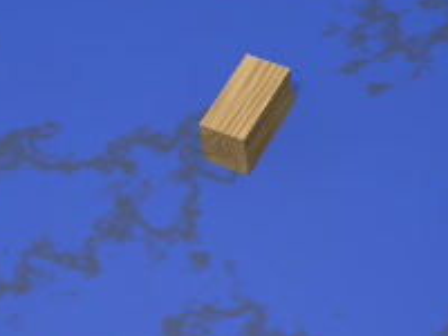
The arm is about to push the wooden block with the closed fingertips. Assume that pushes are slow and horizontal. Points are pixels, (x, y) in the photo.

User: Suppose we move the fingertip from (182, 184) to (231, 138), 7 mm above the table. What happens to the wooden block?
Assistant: It slides along with almost no turn.
